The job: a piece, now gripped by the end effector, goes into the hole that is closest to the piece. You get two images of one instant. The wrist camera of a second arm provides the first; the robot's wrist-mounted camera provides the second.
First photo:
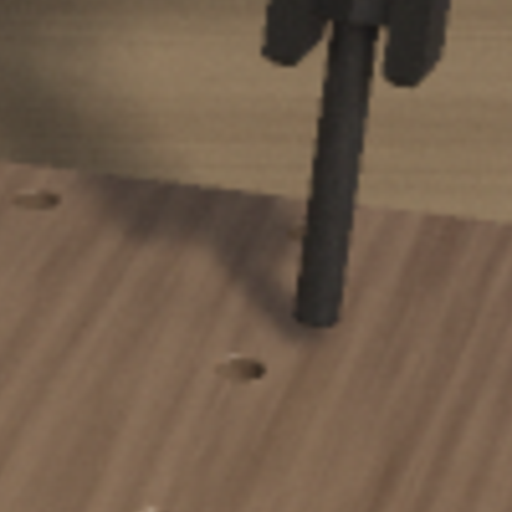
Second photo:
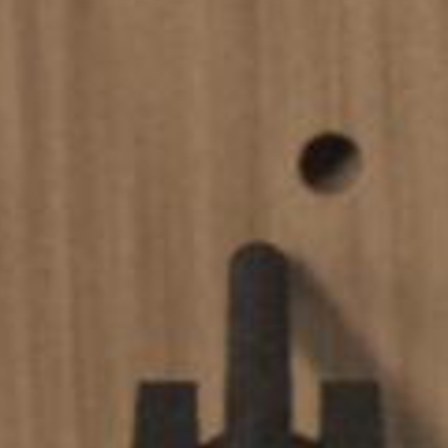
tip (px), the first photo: (315, 320)
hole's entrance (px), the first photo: (240, 367)
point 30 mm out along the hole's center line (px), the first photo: (247, 87)
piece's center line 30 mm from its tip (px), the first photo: (354, 28)
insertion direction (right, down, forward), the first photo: [0.00, 0.86, 0.51]
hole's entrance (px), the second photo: (331, 165)
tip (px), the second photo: (258, 267)
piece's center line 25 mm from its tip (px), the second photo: (258, 425)
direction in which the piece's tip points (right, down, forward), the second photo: [0.01, -0.43, 0.90]
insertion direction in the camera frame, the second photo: [-0.04, -0.29, 0.96]
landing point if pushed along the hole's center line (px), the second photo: (256, 258)
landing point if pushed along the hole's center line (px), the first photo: (315, 343)

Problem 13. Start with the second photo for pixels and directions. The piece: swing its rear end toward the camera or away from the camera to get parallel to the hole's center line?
toward

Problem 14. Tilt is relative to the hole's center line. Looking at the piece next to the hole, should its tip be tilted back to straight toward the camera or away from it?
Its tip should be tilted back away from the camera.

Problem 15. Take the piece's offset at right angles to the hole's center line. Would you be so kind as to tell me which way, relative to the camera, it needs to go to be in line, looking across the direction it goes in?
Toward the camera

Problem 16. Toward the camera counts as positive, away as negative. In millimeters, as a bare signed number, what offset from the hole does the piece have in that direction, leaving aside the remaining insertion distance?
-5

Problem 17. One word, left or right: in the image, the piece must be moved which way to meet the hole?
right

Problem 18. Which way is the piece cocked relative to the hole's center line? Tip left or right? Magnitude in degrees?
right, 6°

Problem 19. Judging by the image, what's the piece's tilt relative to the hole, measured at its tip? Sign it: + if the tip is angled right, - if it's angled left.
6°

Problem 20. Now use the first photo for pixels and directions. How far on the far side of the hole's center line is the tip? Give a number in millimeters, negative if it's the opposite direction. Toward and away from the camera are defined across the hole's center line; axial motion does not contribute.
6

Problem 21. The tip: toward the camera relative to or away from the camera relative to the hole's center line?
away

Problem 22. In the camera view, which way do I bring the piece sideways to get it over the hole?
To the left

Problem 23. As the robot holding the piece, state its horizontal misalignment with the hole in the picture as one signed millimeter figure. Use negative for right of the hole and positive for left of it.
-7 mm
